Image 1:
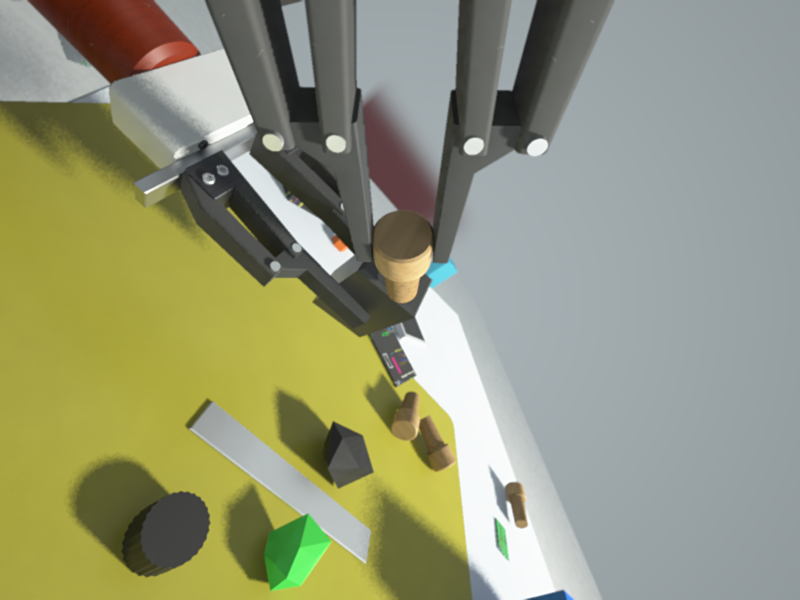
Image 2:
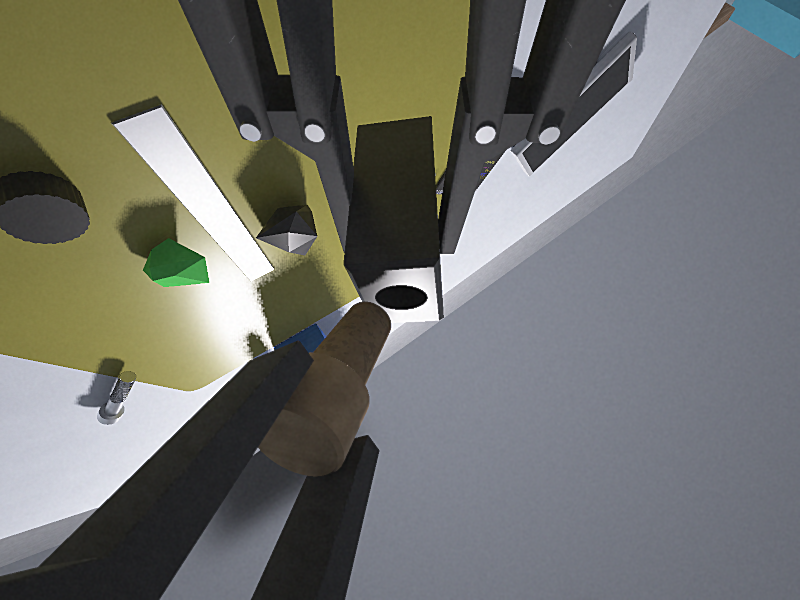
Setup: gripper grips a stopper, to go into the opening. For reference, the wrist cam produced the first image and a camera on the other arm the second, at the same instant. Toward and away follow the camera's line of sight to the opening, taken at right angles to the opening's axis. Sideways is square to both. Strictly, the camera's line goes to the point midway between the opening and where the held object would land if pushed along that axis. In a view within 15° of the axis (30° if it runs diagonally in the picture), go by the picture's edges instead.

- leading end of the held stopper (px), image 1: x=401, y=288
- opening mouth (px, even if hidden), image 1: x=399, y=272
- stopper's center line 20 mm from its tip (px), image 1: x=402, y=269
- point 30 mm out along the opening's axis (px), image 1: x=437, y=251
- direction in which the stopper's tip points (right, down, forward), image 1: [0.00, 0.38, 0.92]
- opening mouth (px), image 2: x=401, y=298
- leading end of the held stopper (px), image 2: x=369, y=321
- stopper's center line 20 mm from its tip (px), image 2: x=344, y=361
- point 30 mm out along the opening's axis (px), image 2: x=400, y=393
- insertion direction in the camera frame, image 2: [0.01, -0.88, 0.47]
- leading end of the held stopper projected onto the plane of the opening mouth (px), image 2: x=370, y=304
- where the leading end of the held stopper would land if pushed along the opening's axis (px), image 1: x=394, y=292
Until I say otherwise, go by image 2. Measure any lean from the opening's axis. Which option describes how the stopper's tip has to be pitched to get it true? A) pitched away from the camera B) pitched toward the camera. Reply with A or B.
B
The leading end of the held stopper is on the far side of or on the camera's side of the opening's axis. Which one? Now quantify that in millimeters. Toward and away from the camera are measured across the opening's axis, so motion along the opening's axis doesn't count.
far side, 5.0 mm
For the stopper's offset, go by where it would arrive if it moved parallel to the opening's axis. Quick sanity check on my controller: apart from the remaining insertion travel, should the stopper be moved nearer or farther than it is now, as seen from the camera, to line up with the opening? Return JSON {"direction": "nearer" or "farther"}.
{"direction": "nearer"}
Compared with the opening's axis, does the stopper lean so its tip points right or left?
right
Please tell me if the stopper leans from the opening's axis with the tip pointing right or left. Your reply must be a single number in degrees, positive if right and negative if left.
16.9
